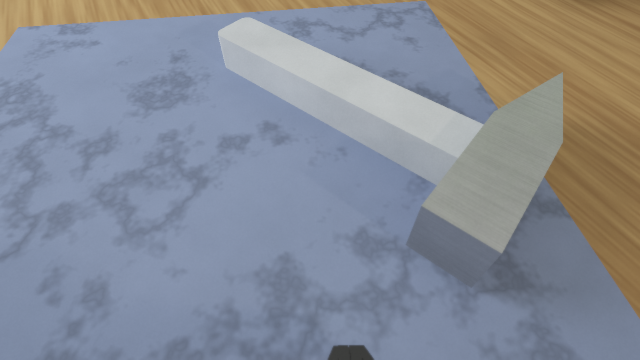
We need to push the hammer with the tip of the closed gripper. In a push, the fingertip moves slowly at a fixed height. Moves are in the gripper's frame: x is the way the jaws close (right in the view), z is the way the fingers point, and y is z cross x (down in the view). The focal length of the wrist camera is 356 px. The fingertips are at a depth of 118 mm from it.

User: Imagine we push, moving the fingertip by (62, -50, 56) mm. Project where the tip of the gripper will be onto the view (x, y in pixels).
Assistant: (474, 178)

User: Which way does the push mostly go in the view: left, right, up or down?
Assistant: up

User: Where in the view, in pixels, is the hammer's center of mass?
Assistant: (479, 165)

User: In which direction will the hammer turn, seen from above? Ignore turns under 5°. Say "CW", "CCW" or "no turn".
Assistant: no turn

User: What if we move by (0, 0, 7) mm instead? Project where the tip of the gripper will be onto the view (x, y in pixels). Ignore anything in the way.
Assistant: (346, 344)
